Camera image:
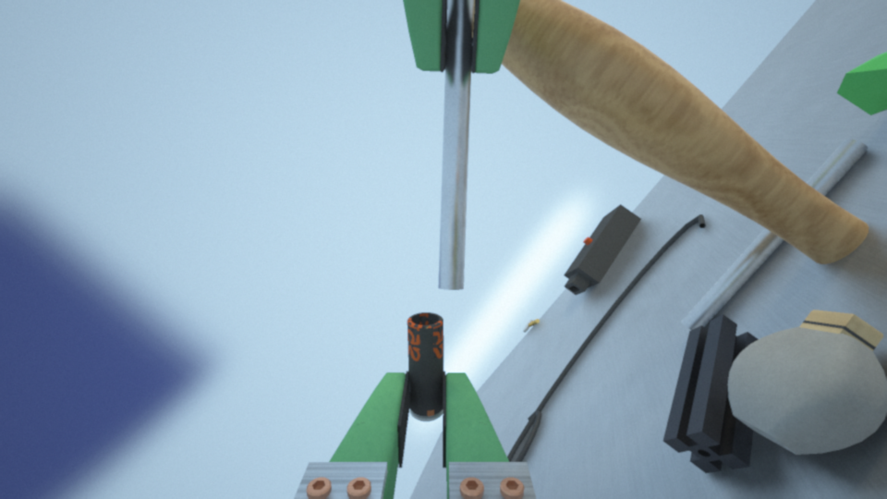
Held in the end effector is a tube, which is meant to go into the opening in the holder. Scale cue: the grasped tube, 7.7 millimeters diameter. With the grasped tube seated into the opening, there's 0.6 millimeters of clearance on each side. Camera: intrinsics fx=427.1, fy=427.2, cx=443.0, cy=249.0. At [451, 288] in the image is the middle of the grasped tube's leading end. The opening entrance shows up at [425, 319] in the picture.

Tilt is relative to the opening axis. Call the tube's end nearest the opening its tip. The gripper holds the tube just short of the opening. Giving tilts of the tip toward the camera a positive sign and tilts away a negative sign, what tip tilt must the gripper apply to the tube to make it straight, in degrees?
-13°

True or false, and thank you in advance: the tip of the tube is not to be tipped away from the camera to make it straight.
False

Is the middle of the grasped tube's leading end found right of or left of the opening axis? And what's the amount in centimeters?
0.8 cm right

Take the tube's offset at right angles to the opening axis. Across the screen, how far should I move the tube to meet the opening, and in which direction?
8 mm to the left

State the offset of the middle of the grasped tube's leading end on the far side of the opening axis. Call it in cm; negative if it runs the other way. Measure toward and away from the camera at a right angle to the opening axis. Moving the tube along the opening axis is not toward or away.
-0.3

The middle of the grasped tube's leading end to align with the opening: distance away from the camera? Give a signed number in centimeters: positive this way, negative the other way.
0.3

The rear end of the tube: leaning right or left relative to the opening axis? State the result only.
right

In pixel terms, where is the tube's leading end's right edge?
[463, 288]

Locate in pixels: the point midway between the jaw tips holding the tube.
[457, 71]

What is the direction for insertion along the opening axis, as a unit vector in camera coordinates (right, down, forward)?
[0.00, 0.96, 0.26]

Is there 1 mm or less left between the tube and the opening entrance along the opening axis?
no

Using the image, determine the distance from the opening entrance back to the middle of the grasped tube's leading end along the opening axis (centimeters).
1.1

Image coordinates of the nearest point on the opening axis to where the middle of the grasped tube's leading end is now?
[424, 285]

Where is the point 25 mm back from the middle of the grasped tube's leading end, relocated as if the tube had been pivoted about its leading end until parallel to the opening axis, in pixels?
[451, 205]

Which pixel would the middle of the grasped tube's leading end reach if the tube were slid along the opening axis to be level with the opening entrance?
[450, 322]
